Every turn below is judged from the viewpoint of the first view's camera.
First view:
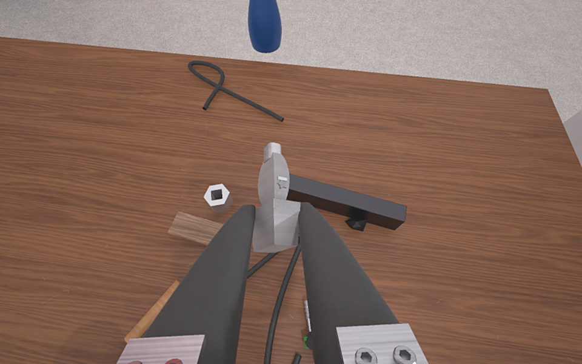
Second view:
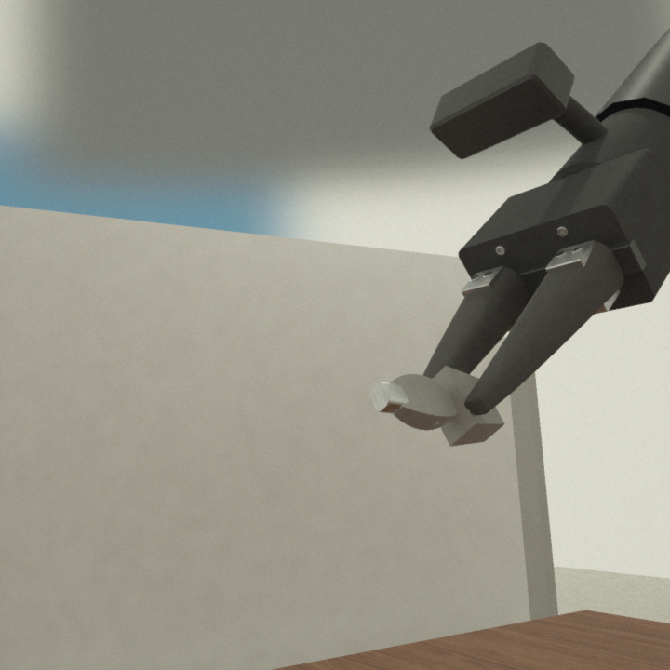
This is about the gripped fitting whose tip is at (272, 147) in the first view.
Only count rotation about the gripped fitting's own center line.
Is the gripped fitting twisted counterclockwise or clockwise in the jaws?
clockwise

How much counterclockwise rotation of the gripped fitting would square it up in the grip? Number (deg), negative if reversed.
31
